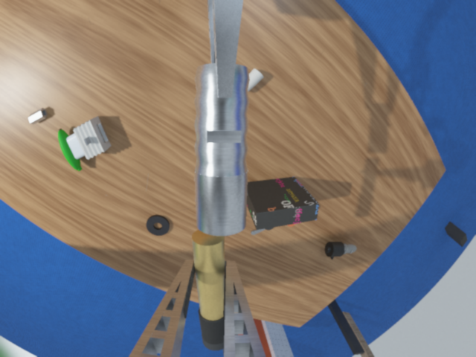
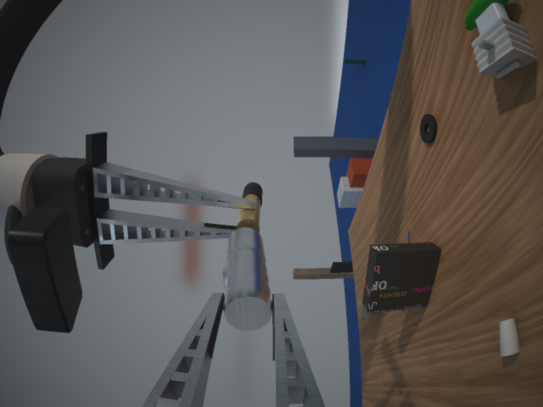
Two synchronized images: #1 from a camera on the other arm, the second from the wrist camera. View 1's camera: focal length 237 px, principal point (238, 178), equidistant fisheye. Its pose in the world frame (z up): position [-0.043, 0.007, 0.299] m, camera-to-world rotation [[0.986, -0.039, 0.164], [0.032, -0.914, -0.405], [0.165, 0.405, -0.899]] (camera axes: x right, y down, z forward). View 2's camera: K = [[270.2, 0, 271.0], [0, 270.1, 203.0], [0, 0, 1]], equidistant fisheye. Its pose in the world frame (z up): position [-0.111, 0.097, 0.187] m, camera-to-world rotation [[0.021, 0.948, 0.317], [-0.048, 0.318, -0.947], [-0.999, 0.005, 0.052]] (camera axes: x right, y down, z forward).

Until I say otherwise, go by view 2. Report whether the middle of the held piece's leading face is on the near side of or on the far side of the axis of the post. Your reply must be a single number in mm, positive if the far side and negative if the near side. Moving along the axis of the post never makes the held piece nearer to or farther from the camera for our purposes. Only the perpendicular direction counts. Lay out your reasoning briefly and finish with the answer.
View 2: leading end at (245, 243), post at (247, 229)
View 1: leading end at (221, 224), post at (208, 236)
Let g be the gap along the axis, d the offset away from view 2's camera, and s the offset to the right in view 2
s ≈ -0.4 mm
In view 2 it looks 8.5 mm out along the axis: 0.41 g + 0.91 d = 8.5
In view 1 it looks 5.0 mm out along the axis: 0.83 g - 0.08 d + 0.55 s = 5.0
Solving: g = 6.9 mm, d = 6.2 mm
Answer: +6.2
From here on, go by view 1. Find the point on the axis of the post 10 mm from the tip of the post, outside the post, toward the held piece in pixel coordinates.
(207, 217)
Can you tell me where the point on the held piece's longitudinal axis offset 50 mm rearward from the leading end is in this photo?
(221, 108)
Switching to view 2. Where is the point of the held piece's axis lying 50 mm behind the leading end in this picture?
(247, 291)
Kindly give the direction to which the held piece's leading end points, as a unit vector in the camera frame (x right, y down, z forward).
[-0.10, -0.33, 0.94]
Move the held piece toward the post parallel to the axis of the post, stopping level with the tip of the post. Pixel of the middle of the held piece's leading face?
(246, 238)
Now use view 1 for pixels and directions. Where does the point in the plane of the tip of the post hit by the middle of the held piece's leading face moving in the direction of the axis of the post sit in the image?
(221, 237)
